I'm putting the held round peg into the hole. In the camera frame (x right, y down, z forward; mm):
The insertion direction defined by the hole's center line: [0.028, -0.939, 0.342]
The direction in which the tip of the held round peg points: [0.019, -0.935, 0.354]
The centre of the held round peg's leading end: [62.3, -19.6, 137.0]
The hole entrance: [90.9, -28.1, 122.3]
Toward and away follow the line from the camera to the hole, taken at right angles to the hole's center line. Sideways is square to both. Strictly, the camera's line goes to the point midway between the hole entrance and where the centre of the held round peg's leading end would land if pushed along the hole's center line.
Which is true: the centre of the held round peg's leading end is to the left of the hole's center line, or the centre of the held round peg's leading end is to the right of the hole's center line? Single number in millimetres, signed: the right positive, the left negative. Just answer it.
-33.0

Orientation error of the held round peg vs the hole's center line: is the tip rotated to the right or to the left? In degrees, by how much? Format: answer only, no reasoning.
Left, 0.8°

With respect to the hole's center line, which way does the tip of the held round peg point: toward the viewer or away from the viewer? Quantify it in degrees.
Away, 0.3°
